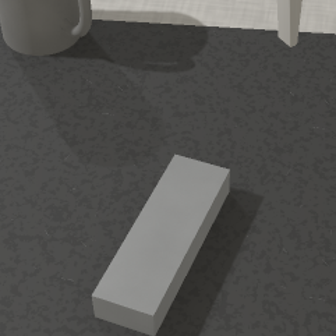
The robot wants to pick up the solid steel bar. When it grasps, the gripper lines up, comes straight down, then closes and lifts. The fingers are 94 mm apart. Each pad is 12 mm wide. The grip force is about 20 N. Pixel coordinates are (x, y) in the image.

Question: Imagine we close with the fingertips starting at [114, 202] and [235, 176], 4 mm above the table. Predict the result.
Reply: It slips out as the fingers close.
